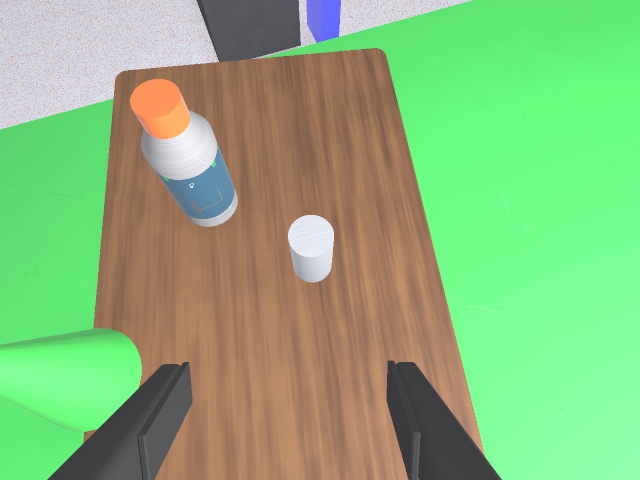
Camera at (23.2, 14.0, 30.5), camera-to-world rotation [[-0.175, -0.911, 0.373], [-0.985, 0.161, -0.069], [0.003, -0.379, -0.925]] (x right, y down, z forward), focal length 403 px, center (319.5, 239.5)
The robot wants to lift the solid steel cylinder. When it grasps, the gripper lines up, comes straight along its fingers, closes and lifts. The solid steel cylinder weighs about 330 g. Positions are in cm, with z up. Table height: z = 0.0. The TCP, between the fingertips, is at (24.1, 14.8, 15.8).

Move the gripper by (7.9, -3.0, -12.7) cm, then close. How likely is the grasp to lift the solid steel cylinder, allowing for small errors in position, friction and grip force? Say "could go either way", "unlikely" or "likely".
unlikely

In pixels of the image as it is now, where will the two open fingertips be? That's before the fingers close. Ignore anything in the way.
(279, 268) and (373, 267)
